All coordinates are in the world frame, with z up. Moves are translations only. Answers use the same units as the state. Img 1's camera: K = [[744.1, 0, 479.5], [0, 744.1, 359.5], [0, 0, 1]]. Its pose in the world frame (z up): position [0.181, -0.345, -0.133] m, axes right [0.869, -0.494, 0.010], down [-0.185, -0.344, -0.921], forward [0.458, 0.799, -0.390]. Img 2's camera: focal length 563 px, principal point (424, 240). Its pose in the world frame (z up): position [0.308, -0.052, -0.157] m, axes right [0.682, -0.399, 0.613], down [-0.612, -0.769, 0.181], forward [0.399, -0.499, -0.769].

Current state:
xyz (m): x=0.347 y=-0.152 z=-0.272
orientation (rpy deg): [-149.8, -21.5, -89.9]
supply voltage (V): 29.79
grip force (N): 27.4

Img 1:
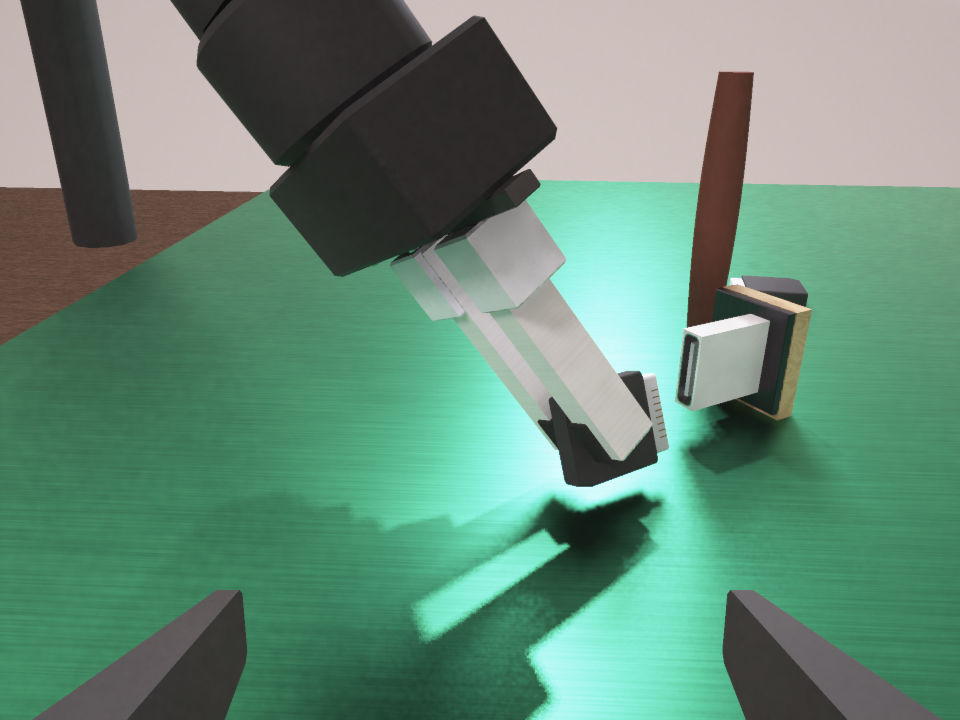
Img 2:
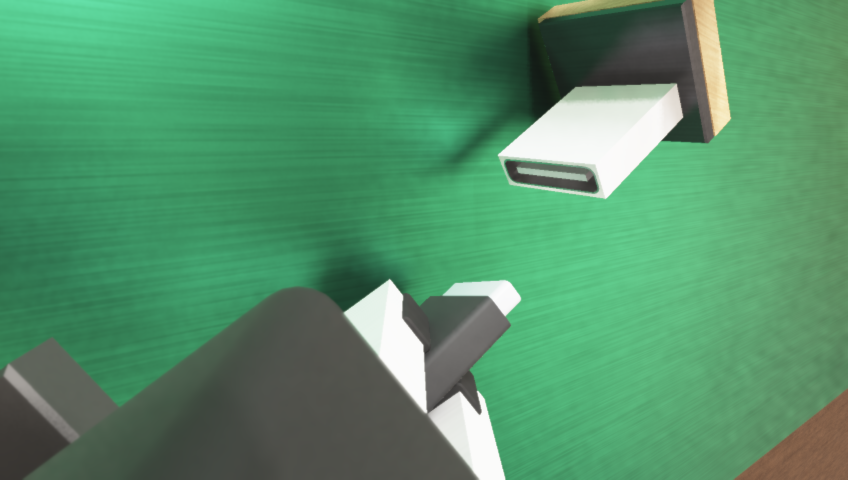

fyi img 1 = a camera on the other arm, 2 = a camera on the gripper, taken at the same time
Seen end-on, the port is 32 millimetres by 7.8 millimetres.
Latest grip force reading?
27.4 N

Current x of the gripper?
0.347

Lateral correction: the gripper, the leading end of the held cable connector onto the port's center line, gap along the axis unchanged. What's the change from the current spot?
x=0.000 y=0.018 z=0.004
